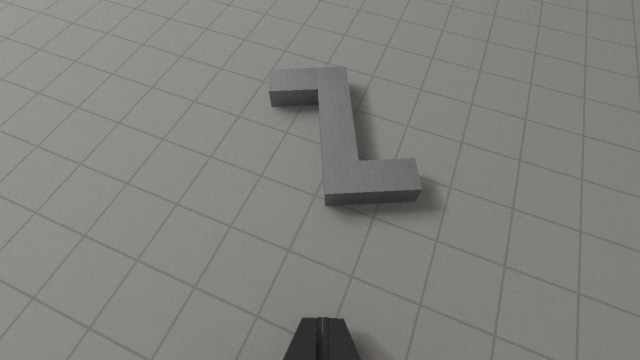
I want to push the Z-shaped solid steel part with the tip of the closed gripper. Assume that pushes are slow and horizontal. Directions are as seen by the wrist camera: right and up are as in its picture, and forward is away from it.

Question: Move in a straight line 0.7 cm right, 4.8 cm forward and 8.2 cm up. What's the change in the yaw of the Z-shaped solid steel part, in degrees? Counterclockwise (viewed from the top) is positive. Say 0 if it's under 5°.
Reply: 0
